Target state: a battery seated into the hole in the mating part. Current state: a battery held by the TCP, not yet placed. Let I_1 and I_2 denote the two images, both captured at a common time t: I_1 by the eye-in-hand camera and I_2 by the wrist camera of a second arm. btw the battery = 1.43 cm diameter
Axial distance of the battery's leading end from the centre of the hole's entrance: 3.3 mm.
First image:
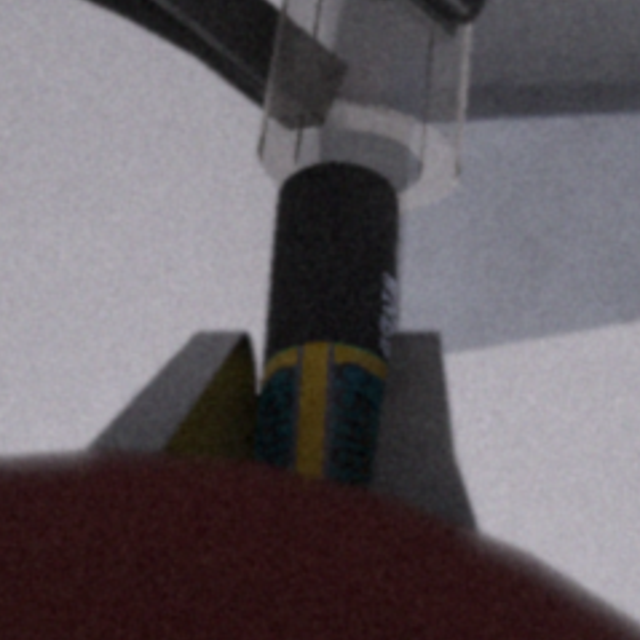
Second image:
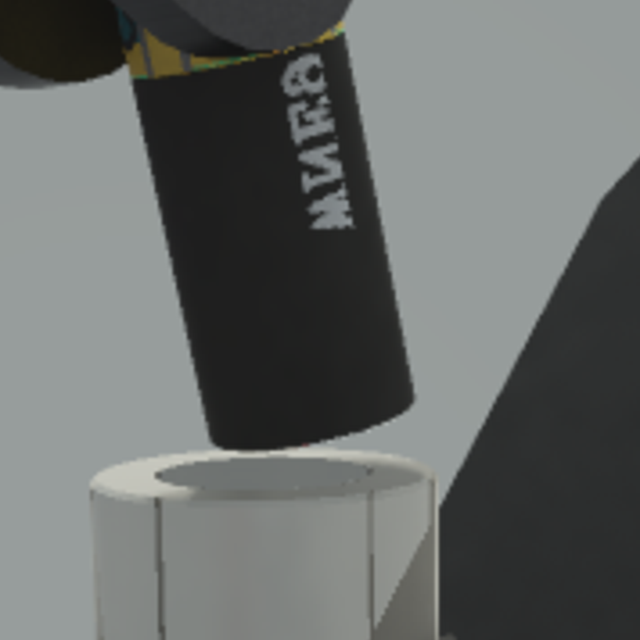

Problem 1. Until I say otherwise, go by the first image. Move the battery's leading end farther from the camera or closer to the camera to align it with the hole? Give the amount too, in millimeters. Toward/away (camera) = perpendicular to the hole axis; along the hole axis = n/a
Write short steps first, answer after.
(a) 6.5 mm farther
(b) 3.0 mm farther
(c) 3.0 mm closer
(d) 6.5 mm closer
The first image: tip at (338, 200), hole at (358, 165)
The second image: tip at (313, 423), hole at (263, 472)
Let g be the gap along the axis, d the offset away from the first image's camera, and s the offset to the right in the first image
s ≈ -1.8 mm
In the first image it looks 4.3 mm out along the axis: 0.85 g + 0.53 d = 4.3
In the second image it looks 3.5 mm across the axis (right is positive): 0.79 d - 0.61 s = 3.5
Solving: g = 3.2 mm, d = 3.0 mm
Answer: c
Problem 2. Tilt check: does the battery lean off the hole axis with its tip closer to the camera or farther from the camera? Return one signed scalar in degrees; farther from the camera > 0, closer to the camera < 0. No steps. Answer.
11
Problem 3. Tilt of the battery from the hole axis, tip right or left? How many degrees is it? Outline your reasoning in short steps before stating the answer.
Tip at (338, 200)
30 mm back along its center line: (326, 419)
If it were straight, that would be at (309, 441)
The difference has a component of 14.5 px right
At about 9.49 px/mm, that's 14.5 / 9.49 = 1.5 mm
Its rear end leans asin(1.5 / 30) = 3° that way, so its tip points left
Answer: left, 3 degrees
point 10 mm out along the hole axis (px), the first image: (349, 240)
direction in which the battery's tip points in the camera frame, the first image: [0.00, -0.81, 0.59]
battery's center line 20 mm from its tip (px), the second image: (253, 135)
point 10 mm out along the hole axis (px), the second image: (260, 327)
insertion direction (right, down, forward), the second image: [0.03, 0.98, 0.21]
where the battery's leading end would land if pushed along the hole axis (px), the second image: (313, 470)
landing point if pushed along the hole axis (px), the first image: (341, 176)
